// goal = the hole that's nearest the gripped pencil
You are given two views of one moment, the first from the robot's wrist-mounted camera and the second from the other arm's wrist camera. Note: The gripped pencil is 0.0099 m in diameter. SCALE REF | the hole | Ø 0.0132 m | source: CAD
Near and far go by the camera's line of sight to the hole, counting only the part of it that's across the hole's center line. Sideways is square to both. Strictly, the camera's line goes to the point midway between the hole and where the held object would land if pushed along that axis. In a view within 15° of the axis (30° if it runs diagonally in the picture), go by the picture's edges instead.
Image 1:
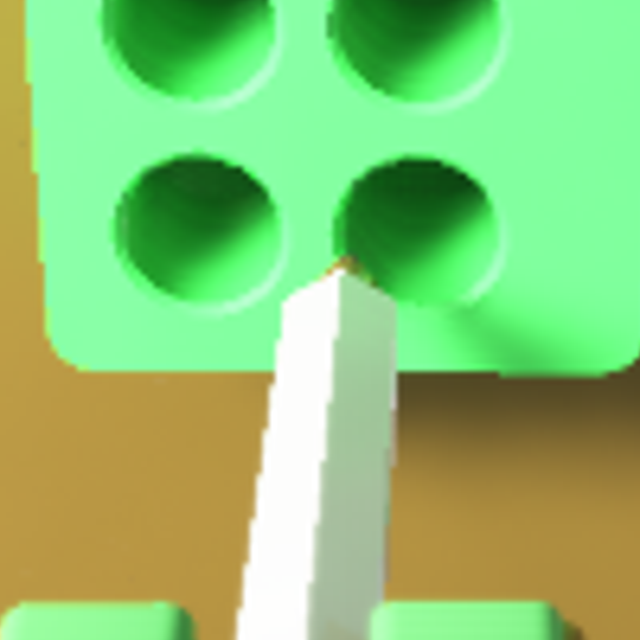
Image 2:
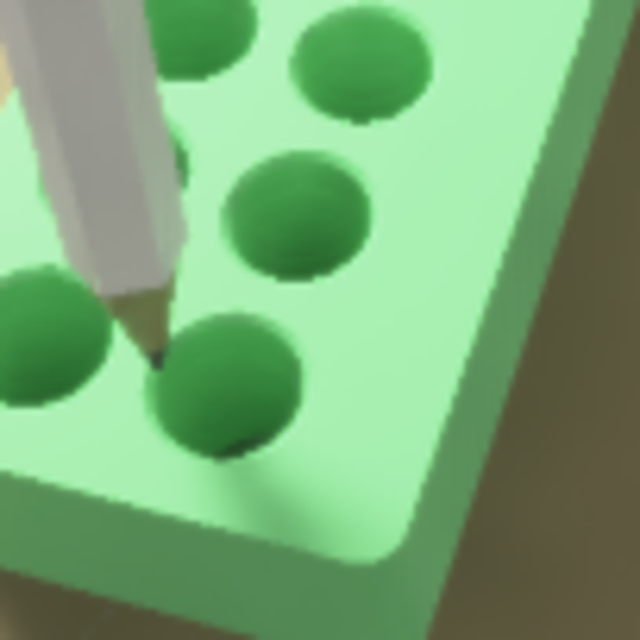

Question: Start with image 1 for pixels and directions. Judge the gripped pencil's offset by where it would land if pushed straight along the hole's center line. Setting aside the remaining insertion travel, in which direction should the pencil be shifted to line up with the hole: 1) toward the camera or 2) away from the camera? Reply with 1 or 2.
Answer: 1
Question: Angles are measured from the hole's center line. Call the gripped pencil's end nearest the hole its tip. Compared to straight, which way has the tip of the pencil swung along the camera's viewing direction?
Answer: Away from the camera
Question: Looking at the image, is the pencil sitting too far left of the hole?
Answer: Yes
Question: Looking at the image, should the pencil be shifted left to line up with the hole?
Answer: No
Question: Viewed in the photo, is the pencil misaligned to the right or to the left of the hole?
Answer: Left
